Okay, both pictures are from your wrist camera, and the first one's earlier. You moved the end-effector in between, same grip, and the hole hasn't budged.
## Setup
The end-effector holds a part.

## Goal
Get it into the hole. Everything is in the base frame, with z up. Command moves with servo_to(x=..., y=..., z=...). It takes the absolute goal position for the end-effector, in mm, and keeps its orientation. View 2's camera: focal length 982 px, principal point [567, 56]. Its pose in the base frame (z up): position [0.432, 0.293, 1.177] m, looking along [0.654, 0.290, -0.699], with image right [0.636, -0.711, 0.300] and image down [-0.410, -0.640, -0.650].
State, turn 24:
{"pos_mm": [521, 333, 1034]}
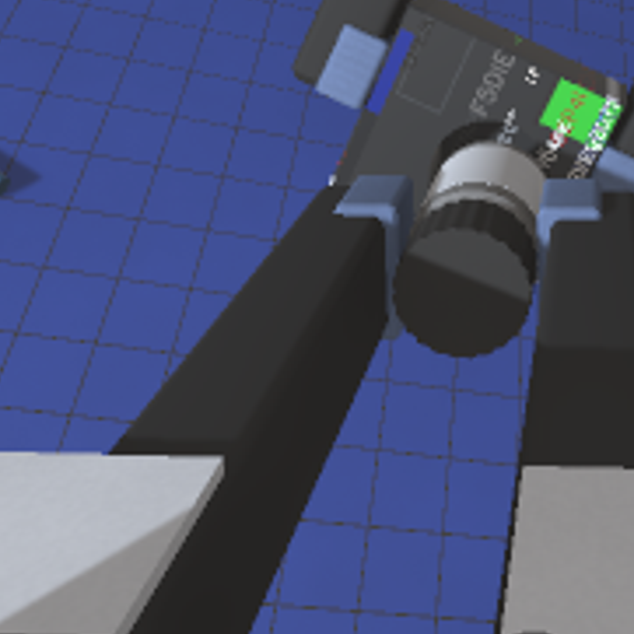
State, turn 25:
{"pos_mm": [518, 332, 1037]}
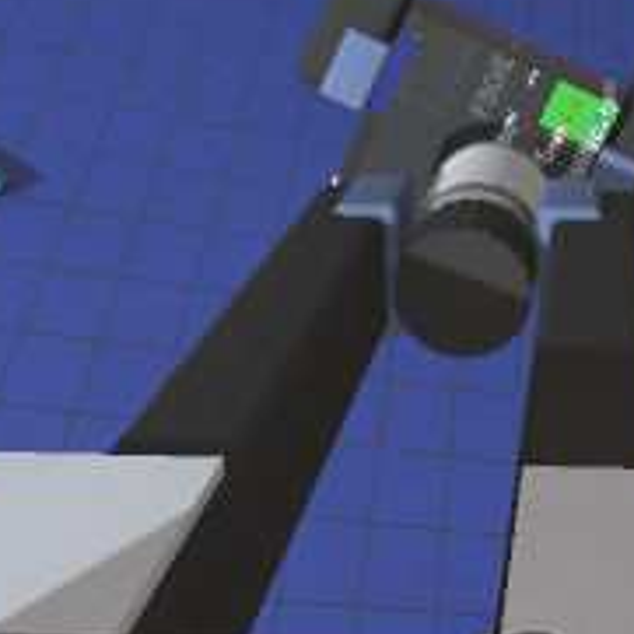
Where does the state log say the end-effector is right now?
[518, 332, 1037]
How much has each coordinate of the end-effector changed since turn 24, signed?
[-3, -1, 3]
